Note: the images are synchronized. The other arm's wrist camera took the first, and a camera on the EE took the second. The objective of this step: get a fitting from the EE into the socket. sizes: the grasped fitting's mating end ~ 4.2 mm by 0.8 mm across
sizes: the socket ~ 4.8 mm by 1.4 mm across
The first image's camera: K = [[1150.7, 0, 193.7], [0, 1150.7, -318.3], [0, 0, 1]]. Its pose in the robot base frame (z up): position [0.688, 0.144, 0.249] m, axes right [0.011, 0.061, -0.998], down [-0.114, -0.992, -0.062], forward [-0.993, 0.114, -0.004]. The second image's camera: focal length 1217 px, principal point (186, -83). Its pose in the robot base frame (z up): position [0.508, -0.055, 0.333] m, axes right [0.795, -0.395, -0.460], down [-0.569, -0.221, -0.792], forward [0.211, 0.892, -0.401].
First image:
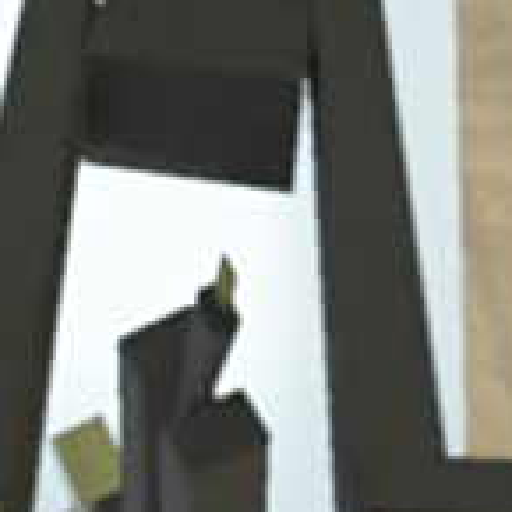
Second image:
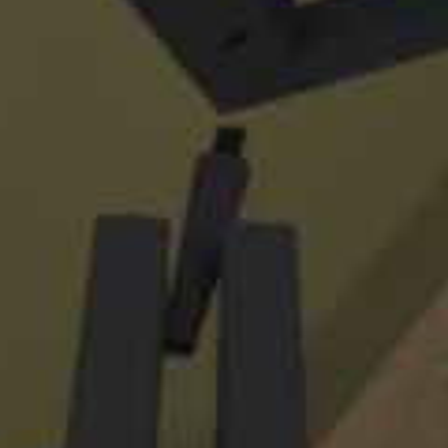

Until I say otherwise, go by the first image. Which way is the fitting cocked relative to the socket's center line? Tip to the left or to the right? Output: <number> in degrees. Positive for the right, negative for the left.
7
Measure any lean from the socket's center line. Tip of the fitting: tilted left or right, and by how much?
Right by 7°
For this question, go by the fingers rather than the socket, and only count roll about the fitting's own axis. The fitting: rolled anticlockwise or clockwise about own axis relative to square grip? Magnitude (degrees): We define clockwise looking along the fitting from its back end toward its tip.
Hard to tell from this view: probably between 20 deg clockwise and 11 deg anticlockwise. I'd look again from closer, or from another side.
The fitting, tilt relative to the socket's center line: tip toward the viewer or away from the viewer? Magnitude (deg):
toward, 4 deg
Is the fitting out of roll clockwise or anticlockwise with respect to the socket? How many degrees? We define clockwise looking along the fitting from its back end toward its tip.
Can't tell exactly from this view: probably between 49 deg clockwise and 18 deg clockwise. I'd look again from closer, or from another side.
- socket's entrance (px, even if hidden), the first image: (239, 145)
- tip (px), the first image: (230, 265)
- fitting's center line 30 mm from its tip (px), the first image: (195, 396)
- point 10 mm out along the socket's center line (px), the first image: (235, 205)
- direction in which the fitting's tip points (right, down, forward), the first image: [0.15, -0.86, -0.48]
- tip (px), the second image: (232, 128)
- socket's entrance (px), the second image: (236, 41)
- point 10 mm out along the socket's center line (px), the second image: (235, 81)
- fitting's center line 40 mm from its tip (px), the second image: (178, 342)
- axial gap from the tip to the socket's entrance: 20.7 mm
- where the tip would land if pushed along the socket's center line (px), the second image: (236, 41)
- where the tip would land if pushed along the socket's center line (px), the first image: (238, 145)
